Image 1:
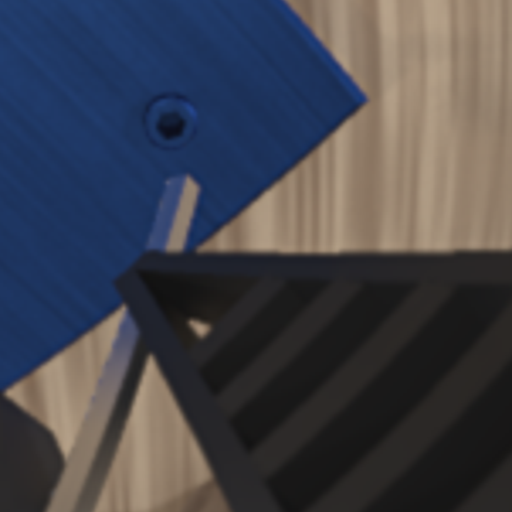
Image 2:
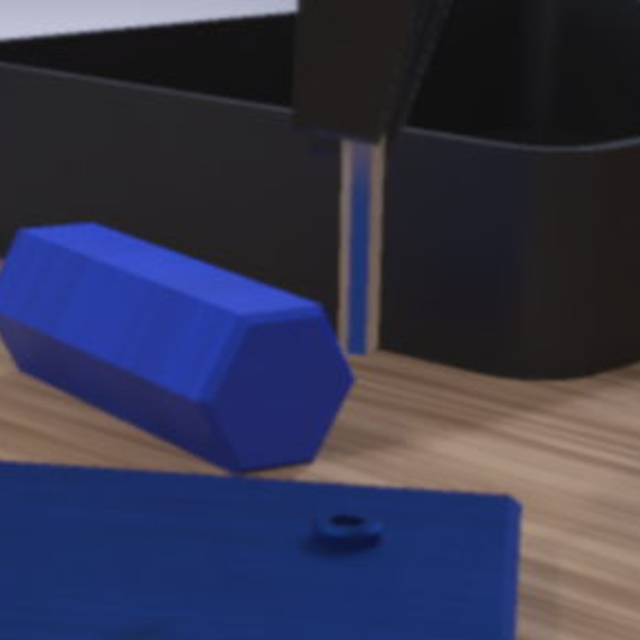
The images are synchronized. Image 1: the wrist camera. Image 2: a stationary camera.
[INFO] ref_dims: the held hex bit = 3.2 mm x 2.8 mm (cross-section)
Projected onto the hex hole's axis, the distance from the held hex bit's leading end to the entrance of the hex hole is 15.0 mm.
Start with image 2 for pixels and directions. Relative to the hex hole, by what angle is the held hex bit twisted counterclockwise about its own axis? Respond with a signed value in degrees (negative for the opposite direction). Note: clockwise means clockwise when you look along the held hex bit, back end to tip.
0
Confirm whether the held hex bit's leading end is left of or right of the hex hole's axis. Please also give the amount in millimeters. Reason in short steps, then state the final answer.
Tip at [358, 347], hex hole at [347, 520]
Gap along the axis ≈ 15.0 mm
Pushed straight in, it lands at [348, 520]
Its miss has a component of 0.8 px right
Scale that way ≈ 11.85 px/mm
Offset = 0.8 / 11.85 = 0.1 mm
=> 0.1 mm right
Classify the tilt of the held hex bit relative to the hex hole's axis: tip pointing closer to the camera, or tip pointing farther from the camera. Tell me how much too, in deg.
19° farther
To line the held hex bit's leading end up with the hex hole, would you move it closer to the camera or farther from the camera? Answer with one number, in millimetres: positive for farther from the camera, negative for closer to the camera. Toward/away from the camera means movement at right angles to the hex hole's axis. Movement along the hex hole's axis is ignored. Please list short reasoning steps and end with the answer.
Image 2: tip at [358, 347], hex hole at [347, 520]
Image 1: tip at [182, 187], hex hole at [171, 125]
Let g be the gap along the axis, d the offset away from image 2's camera, and s the offset to the right in image 2
s ≈ 0.1 mm
In image 2 it looks 14.3 mm out along the axis: 0.95 g + 0.31 d = 14.3
In image 1 it looks 0.0 mm across the axis (right is positive): 0.81 d + 0.58 s = 0.0
Solving: g = 15.1 mm, d = -0.1 mm
=> 0.1
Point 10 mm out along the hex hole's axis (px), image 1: [177, 164]
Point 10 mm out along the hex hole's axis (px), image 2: [353, 406]
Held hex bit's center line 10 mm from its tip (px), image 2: [360, 241]
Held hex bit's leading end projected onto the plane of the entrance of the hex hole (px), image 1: [171, 125]
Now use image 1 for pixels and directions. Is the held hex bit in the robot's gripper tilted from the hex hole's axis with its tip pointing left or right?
Right
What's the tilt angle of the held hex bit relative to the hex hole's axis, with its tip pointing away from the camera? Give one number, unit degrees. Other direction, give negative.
-10
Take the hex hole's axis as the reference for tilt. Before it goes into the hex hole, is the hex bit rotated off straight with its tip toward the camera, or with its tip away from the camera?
It's rotated with its tip toward the camera.
